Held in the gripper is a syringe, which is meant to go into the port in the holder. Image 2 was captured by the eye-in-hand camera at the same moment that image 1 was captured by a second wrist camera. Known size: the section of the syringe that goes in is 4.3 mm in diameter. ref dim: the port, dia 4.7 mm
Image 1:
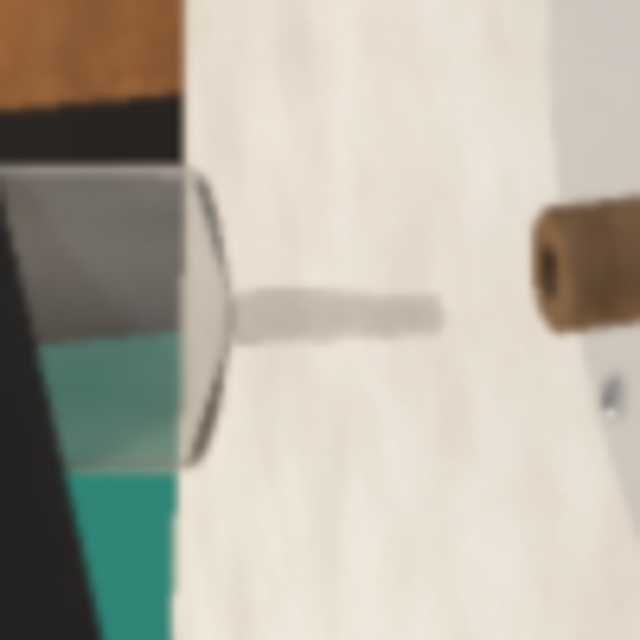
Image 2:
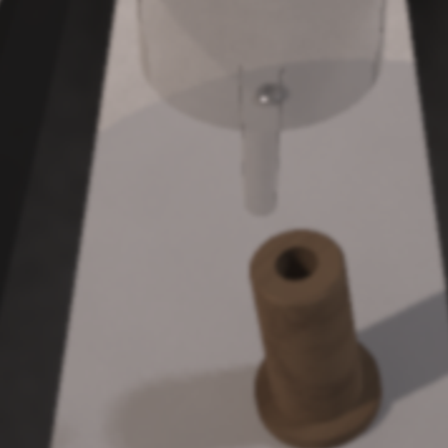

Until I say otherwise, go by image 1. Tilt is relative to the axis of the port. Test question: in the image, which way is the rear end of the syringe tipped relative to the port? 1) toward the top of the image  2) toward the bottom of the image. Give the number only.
1
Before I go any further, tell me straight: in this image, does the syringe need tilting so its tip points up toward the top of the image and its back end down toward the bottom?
Yes
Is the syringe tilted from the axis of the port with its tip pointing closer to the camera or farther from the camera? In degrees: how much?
6° farther
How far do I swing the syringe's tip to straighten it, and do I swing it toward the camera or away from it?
6°, toward the camera
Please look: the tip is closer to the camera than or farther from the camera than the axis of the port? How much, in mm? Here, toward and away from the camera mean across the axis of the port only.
1.4 mm farther
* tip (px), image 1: (436, 314)
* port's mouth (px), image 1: (548, 271)
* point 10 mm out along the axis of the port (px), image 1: (432, 286)
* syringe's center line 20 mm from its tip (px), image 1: (198, 318)
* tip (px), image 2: (260, 204)
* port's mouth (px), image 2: (296, 263)
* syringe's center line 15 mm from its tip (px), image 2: (260, 92)
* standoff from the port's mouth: 9.5 mm
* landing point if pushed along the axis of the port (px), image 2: (272, 270)
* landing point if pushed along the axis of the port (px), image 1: (546, 300)
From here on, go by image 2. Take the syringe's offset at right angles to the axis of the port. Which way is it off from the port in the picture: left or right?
Left
